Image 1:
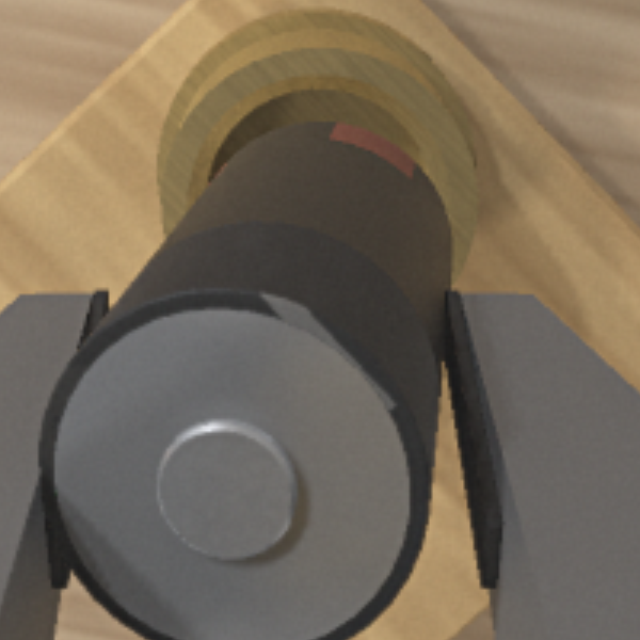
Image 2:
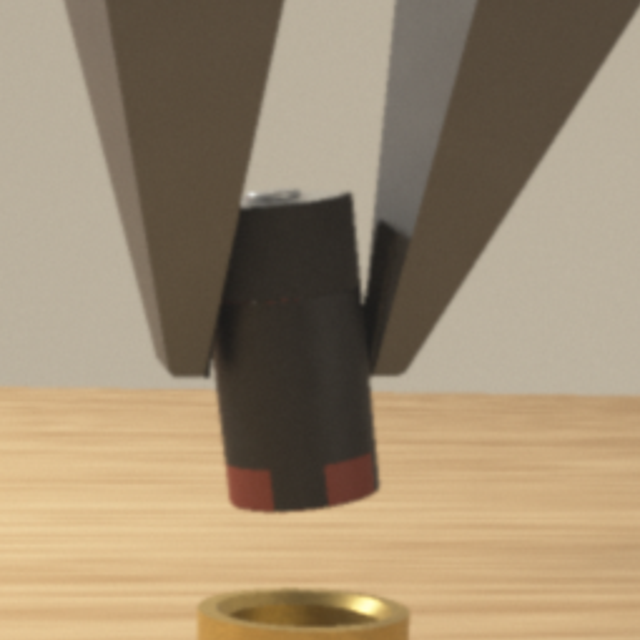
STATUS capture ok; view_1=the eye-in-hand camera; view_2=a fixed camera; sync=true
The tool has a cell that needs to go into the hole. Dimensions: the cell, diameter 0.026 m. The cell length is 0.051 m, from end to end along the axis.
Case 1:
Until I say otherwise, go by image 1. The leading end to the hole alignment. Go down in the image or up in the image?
Down
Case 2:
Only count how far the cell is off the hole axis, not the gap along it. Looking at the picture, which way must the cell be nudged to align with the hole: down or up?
Down
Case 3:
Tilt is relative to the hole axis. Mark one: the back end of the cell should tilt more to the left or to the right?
right
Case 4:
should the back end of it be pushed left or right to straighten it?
right
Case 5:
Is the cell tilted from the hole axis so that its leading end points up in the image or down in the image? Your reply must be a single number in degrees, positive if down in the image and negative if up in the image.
-1
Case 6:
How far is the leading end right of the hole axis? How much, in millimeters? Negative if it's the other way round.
0.0
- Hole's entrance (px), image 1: [319, 204]
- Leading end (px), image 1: [324, 246]
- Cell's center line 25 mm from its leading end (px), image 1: [286, 339]
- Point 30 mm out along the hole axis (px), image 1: [326, 289]
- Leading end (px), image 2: [304, 495]
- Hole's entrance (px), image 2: [304, 608]
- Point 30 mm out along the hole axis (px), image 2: [308, 435]
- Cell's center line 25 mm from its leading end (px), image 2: [289, 350]
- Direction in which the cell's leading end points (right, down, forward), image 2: [0.09, 0.95, 0.28]
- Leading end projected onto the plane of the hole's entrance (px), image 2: [301, 607]
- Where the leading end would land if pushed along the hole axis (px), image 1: [319, 196]
